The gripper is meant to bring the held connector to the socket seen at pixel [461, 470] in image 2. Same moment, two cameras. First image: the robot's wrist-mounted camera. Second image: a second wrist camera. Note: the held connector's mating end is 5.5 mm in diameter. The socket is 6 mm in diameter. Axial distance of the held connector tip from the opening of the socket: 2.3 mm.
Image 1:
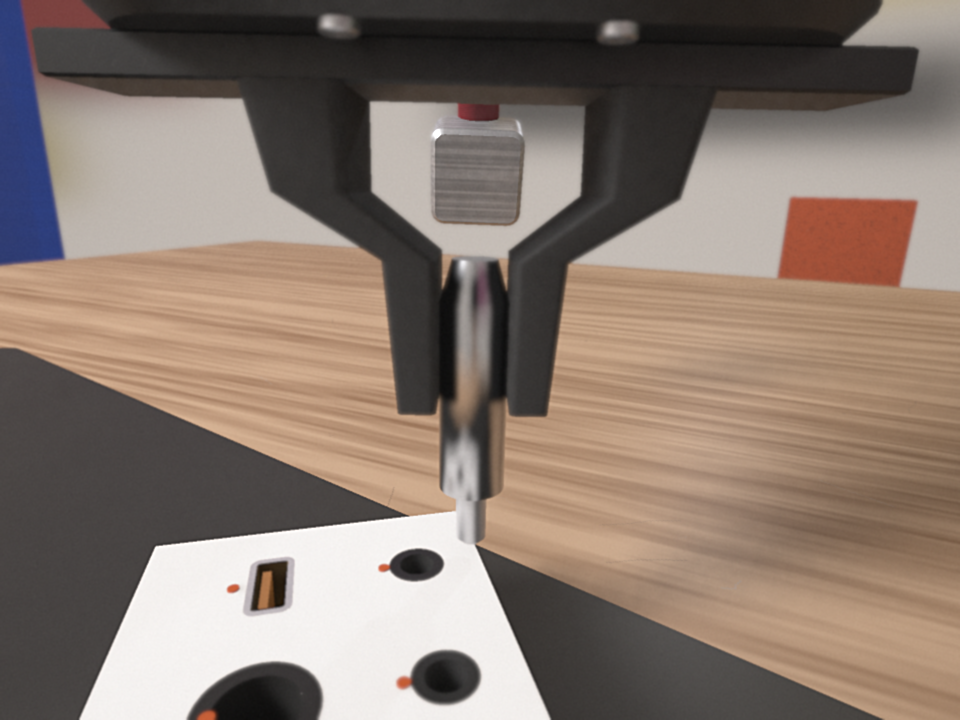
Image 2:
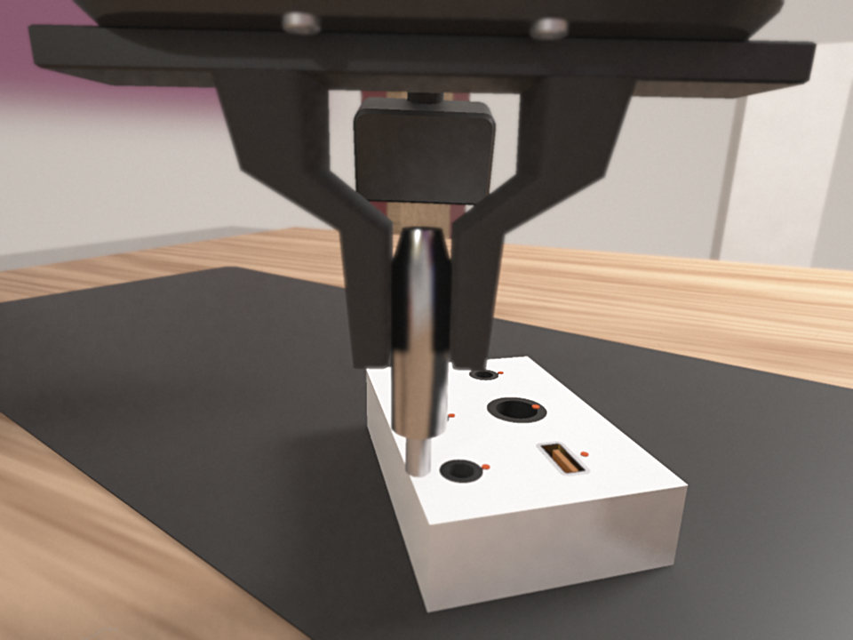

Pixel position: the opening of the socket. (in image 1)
[416, 564]

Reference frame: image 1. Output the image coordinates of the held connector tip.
[470, 538]

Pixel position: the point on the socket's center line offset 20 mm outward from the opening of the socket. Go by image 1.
[415, 461]

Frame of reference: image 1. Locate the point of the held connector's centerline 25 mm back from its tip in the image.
[472, 411]

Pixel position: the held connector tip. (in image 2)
[418, 472]

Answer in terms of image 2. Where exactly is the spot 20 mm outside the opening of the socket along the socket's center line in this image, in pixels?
[464, 387]

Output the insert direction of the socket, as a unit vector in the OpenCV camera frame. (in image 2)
[-0.02, 0.96, 0.28]

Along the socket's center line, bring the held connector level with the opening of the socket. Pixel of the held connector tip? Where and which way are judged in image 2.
[418, 482]

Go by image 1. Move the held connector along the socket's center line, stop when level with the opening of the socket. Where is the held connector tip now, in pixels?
[470, 549]

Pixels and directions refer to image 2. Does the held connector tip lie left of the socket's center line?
yes

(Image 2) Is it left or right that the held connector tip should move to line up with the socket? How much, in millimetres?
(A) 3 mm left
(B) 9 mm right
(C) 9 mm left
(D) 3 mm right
B

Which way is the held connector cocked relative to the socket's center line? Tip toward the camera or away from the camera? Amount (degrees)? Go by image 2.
0.0°

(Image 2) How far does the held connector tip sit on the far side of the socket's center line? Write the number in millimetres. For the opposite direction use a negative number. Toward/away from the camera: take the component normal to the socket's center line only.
-5

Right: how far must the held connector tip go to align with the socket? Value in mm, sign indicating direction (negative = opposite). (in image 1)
-10

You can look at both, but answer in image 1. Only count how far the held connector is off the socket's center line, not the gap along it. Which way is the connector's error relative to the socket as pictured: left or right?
Right
